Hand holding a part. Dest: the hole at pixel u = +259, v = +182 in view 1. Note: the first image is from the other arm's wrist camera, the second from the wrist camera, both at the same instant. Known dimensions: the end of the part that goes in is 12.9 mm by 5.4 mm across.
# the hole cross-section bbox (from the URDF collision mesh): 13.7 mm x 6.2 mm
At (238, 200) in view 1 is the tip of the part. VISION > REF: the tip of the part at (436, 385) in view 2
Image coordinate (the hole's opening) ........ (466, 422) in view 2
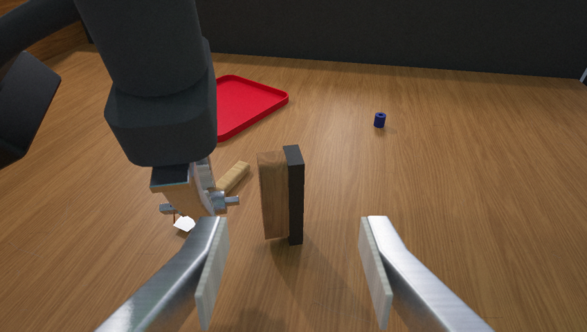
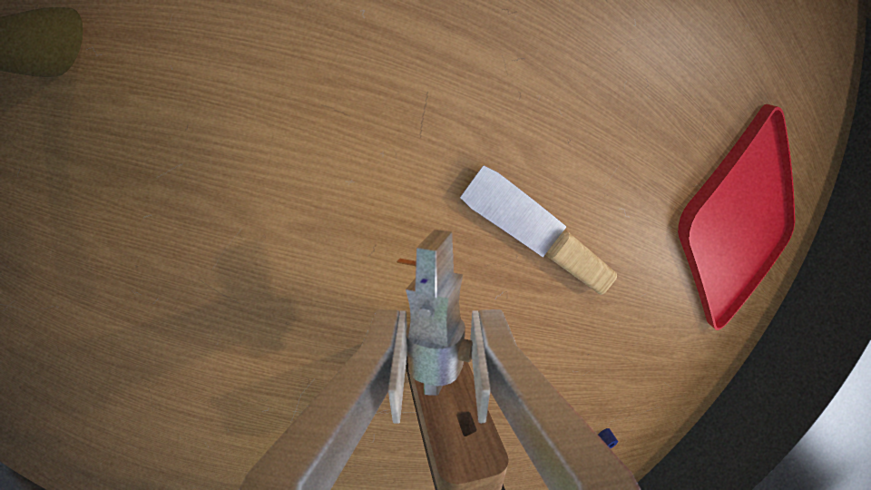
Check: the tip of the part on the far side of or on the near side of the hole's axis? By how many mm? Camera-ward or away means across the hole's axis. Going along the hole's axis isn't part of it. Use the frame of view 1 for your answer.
near side, 3 mm
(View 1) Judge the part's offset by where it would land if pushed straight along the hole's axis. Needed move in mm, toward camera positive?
-3 mm
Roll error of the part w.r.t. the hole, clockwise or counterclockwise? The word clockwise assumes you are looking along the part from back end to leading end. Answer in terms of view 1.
clockwise
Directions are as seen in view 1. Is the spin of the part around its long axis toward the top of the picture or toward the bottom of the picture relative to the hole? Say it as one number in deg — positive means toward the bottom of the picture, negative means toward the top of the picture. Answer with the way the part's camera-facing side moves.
33
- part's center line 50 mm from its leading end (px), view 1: (177, 207)
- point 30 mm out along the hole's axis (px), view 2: (469, 374)
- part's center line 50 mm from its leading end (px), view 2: (435, 274)
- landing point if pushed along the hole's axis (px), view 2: (437, 413)
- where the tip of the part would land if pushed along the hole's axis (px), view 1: (261, 197)
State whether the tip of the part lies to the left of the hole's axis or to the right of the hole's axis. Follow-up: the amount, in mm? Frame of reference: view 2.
left, 12 mm
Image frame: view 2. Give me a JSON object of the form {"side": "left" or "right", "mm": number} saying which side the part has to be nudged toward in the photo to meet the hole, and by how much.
{"side": "right", "mm": 12}
